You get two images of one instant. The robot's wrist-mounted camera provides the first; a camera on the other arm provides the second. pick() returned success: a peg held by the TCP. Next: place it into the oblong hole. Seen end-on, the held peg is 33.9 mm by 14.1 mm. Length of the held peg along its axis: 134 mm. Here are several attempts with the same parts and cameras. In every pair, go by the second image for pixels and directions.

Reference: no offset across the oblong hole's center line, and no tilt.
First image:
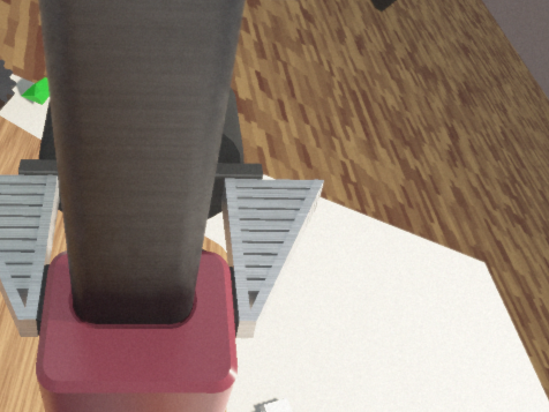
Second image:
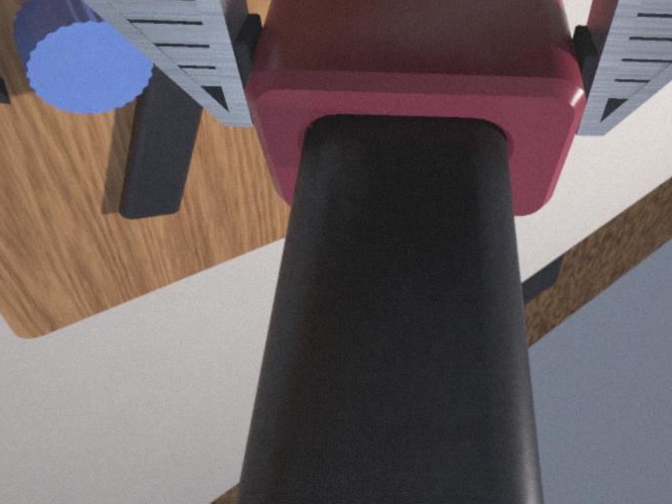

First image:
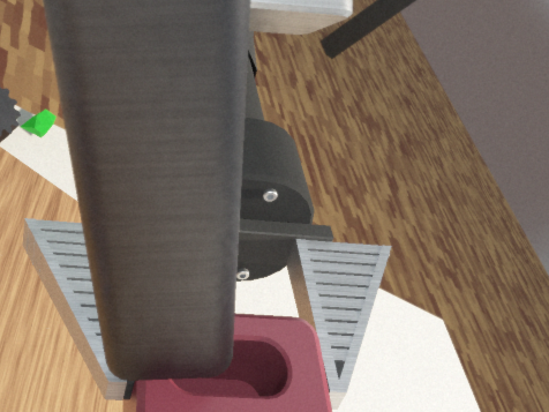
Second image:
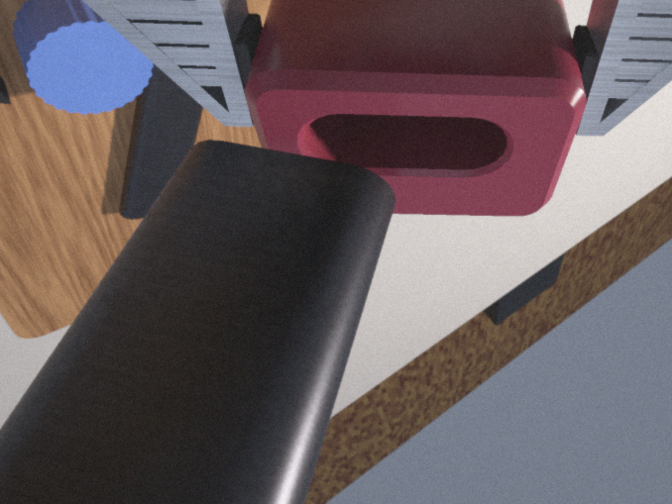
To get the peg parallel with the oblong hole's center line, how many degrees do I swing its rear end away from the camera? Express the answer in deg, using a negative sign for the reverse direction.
3
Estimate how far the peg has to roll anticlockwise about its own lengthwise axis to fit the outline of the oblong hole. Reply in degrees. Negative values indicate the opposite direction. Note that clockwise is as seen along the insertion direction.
0
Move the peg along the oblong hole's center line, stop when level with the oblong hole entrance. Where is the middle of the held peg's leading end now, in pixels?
(298, 146)

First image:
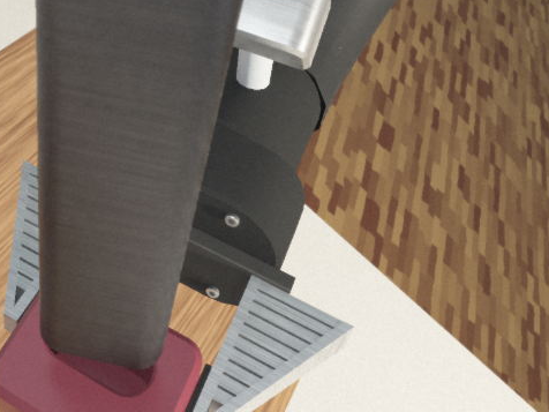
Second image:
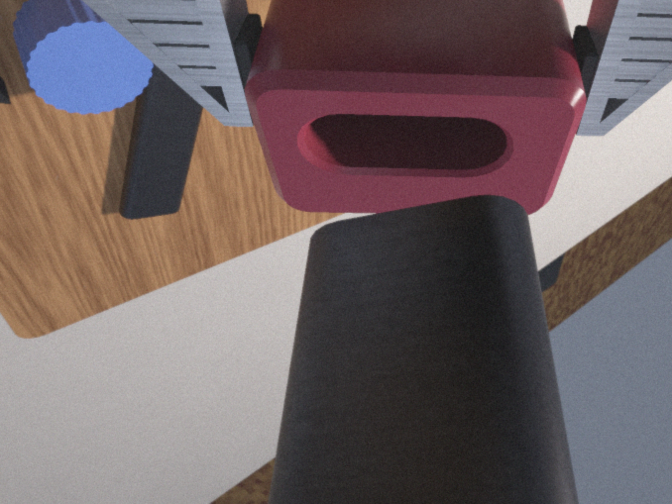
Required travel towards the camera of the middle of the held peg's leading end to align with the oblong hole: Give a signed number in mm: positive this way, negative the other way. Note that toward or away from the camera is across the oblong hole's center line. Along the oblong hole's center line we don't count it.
1.3
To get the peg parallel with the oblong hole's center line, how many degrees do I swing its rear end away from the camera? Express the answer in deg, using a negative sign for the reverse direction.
6
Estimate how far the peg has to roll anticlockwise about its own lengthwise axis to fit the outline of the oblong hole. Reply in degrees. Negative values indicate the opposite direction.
-17
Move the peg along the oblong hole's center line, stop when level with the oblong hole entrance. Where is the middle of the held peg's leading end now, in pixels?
(419, 153)

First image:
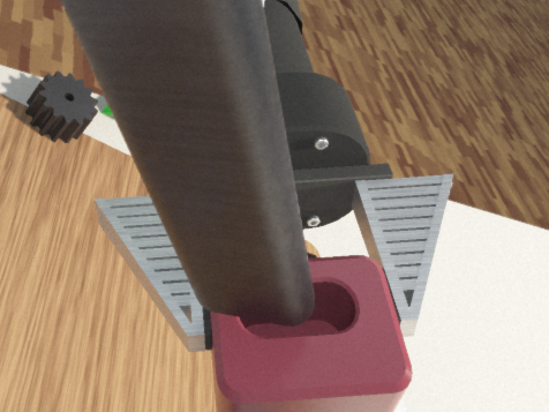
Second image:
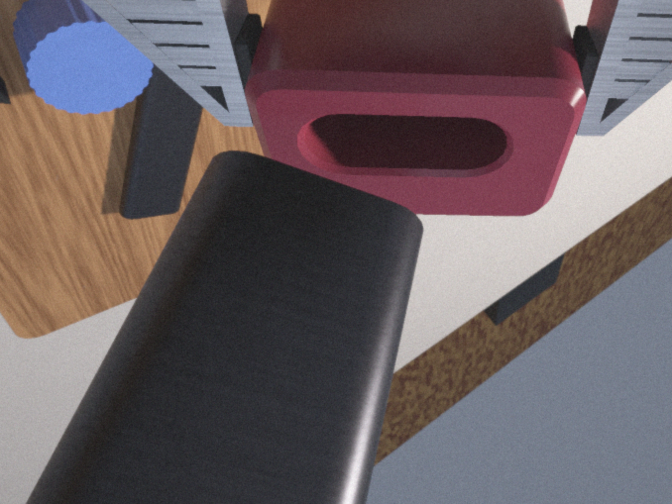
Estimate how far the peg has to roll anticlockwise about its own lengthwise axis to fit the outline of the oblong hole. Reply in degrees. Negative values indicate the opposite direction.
18
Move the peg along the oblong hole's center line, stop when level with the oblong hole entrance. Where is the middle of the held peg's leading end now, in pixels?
(327, 145)

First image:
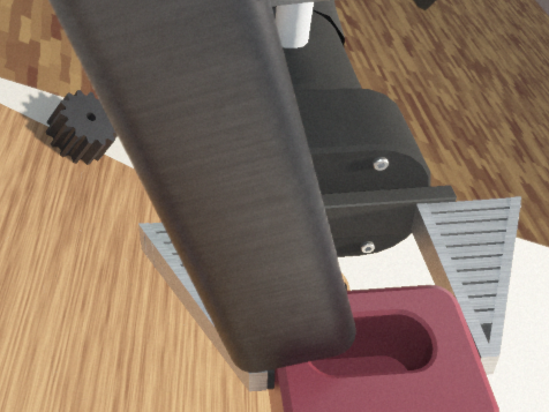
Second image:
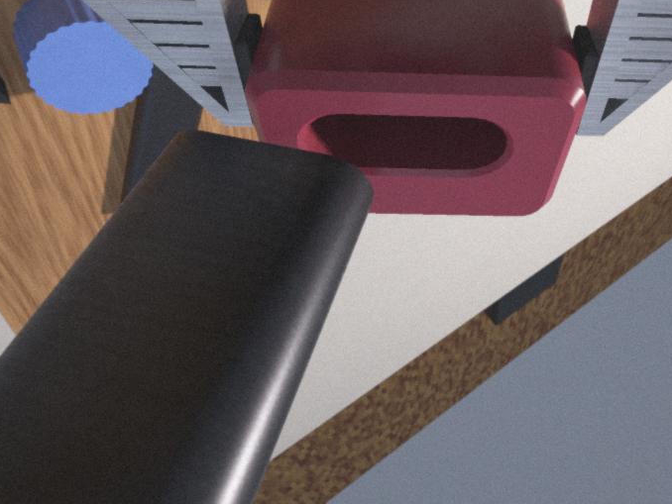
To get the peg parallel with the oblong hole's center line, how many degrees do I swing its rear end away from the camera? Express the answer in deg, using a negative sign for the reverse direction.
3
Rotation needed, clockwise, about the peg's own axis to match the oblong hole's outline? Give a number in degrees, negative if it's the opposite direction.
2
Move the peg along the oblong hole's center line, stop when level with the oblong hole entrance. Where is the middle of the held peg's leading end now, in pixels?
(278, 143)
